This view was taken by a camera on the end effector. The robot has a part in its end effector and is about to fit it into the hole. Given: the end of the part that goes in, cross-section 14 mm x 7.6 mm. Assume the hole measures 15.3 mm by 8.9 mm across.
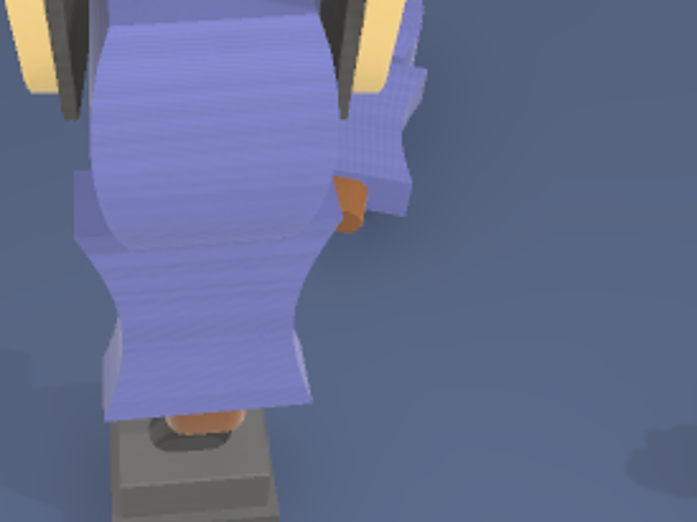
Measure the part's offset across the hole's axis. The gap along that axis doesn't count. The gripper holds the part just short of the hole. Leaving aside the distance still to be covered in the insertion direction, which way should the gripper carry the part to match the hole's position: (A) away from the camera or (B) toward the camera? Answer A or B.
A

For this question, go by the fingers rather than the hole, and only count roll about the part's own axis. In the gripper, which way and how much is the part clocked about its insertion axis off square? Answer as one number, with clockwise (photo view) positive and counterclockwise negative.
-6°

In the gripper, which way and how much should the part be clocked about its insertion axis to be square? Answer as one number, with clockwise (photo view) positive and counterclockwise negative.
6°

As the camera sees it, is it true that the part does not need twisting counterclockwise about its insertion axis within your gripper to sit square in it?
Yes

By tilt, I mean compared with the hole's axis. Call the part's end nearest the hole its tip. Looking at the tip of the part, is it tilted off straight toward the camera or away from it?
Away

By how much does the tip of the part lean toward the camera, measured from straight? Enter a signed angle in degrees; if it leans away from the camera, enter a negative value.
-2°

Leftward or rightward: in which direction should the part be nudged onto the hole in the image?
Leftward
